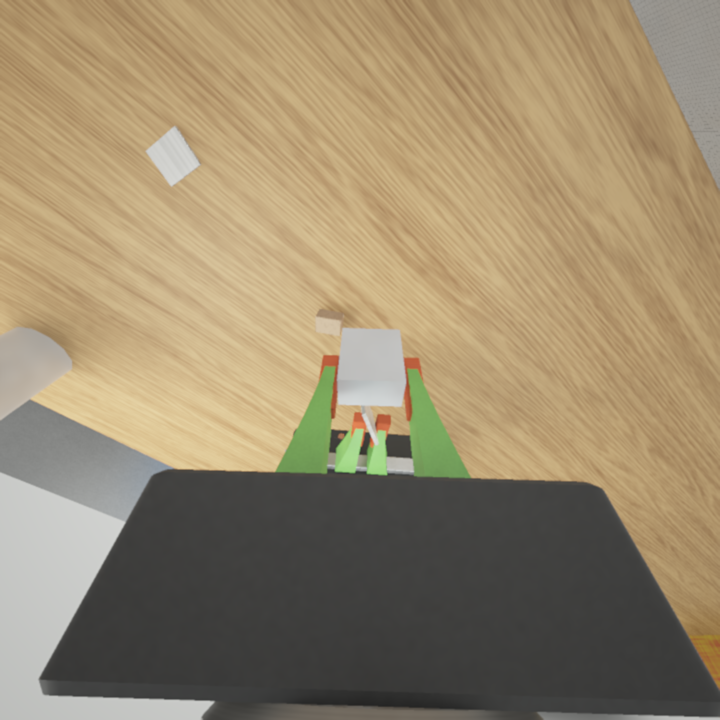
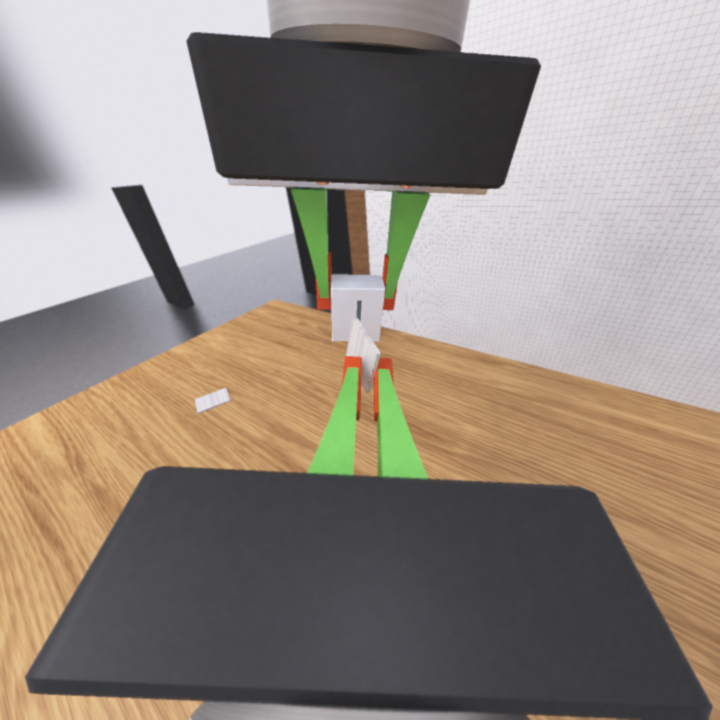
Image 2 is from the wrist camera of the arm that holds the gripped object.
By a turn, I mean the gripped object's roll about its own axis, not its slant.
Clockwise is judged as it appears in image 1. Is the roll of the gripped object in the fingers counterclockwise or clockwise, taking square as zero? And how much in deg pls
counterclockwise, 8 degrees
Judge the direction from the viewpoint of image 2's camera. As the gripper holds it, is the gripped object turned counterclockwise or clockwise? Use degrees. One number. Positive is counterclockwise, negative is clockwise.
-8
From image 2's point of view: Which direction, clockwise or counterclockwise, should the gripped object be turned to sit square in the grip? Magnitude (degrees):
counterclockwise, 8 degrees
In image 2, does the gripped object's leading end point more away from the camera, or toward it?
away
